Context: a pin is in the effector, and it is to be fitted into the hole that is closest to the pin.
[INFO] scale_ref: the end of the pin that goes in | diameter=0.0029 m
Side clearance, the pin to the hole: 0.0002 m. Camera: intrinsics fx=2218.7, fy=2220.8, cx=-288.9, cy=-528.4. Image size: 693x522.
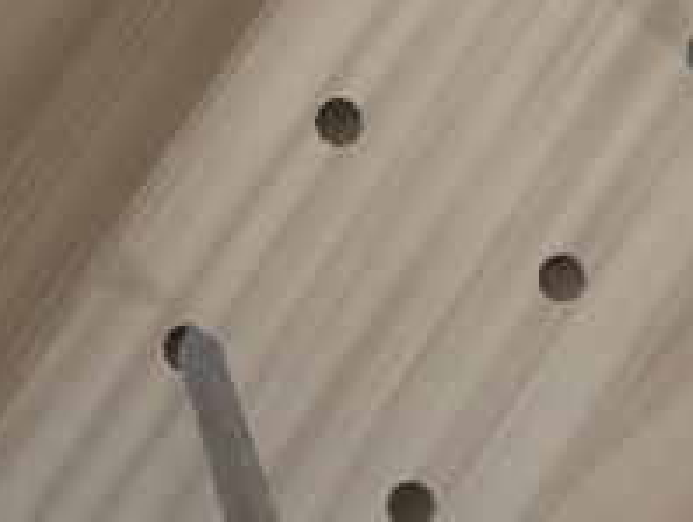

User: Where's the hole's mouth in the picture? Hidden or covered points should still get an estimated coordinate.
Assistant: (187, 348)
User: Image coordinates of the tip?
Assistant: (192, 326)
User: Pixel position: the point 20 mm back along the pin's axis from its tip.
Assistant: (237, 473)
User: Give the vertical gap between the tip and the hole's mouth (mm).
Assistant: 1.4 mm
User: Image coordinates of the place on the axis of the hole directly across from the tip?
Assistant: (192, 356)
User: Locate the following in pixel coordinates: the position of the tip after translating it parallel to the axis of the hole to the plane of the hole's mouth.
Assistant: (187, 319)
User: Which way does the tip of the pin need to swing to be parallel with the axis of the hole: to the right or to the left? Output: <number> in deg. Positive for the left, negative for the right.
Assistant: 5.9
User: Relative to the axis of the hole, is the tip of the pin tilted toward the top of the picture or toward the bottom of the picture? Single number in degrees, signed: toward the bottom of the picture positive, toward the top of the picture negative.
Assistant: -5.0
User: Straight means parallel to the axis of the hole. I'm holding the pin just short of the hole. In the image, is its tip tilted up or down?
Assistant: Up
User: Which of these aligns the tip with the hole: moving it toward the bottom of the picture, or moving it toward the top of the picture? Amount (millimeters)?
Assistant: Down, 1.9 mm
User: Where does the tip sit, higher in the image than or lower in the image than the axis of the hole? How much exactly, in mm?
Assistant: Higher, 1.9 mm
